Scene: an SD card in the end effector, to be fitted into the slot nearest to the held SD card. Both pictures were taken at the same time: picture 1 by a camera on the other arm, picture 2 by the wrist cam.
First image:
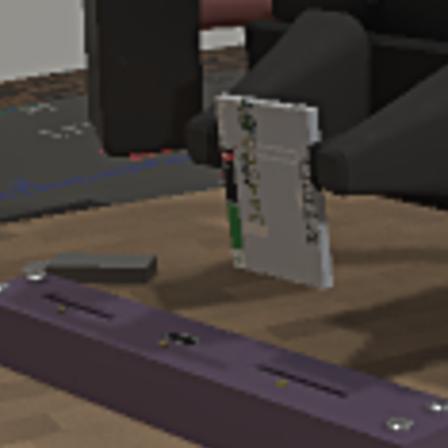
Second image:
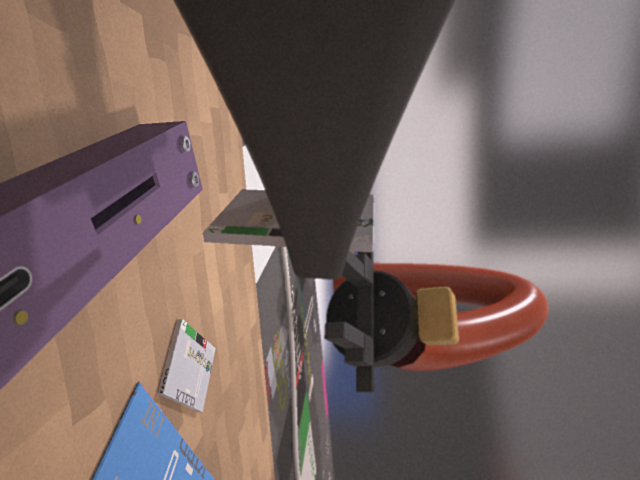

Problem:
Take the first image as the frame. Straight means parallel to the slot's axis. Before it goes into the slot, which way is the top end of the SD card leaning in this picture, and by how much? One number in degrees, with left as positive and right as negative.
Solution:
4°

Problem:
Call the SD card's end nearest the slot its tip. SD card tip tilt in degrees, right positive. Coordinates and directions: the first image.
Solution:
4

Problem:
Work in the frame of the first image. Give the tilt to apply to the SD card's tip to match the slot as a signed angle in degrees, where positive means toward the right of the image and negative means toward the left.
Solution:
-4°

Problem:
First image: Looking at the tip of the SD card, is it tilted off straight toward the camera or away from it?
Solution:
Away

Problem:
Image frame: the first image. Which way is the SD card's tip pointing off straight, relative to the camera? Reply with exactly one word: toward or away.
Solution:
away

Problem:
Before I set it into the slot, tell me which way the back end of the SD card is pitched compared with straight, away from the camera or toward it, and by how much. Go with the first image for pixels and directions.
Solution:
Toward the camera by 2°

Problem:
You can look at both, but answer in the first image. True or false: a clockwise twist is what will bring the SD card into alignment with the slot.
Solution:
False

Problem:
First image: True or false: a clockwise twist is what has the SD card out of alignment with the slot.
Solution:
True

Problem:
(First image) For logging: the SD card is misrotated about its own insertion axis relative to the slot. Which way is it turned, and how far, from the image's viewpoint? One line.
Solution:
clockwise 2 degrees

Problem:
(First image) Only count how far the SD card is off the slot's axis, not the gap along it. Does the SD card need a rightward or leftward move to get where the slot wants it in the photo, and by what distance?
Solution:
Rightward, 3 mm

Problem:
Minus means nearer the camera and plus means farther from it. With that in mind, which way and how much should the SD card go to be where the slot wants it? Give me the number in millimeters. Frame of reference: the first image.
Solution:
+3 mm

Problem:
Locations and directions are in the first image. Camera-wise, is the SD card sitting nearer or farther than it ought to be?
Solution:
nearer

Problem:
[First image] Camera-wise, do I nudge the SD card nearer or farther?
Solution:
farther
